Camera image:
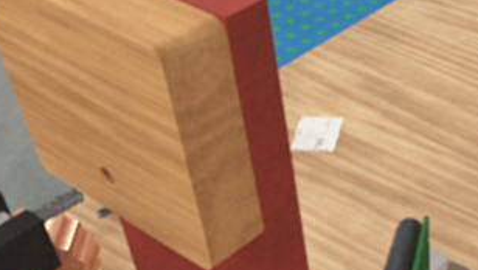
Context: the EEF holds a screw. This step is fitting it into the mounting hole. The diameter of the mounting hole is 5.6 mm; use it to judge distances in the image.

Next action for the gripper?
It's lined up and straight, so slide it straight in.
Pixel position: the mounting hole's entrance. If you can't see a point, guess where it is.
(107, 177)
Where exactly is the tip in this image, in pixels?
(78, 193)
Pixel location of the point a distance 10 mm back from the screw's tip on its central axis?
(47, 211)
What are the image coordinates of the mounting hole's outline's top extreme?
(101, 168)
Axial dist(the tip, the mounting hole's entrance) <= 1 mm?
no
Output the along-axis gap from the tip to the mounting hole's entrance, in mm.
9
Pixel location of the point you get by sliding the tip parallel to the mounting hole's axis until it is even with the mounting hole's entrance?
(107, 176)
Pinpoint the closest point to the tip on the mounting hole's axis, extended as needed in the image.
(78, 193)
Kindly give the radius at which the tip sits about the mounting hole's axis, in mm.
0
